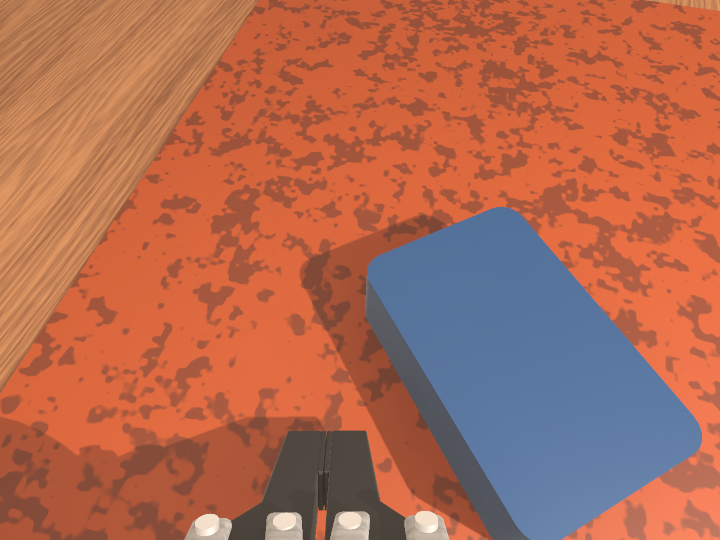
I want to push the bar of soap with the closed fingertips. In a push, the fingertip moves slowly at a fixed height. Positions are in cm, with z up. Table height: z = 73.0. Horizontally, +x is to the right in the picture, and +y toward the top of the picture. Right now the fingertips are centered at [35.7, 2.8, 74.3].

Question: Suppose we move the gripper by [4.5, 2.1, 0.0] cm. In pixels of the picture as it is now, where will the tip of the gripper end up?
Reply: [477, 376]

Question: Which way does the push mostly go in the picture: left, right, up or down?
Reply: right

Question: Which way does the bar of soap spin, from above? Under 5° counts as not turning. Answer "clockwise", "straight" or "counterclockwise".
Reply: straight
